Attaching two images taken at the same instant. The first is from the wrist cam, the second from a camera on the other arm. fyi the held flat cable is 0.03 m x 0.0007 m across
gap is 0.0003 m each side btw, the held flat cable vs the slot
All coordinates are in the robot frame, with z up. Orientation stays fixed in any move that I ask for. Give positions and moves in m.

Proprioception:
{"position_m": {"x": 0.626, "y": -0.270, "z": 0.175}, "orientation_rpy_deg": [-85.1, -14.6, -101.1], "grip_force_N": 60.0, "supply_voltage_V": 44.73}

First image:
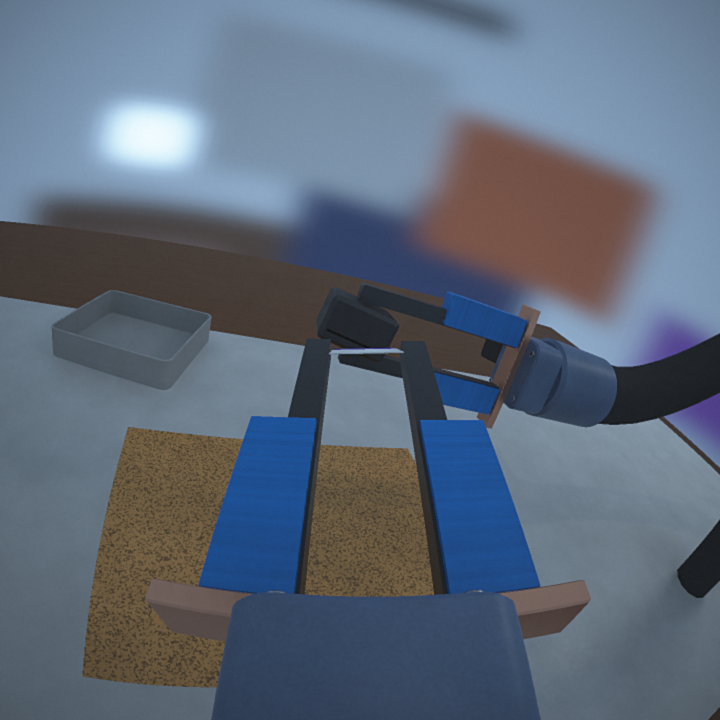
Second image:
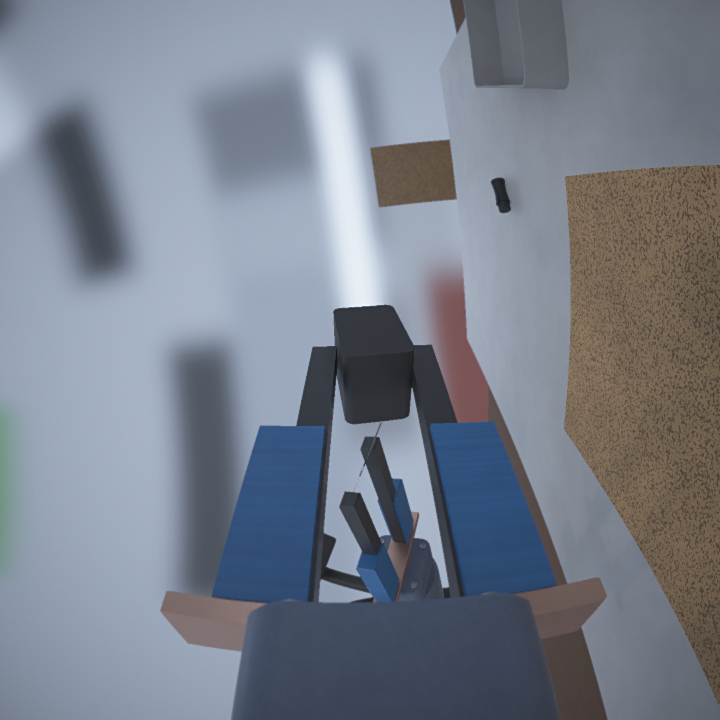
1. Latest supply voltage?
44.73 V
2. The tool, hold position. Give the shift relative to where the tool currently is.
{"x": 0.000, "y": 0.000, "z": 0.000}
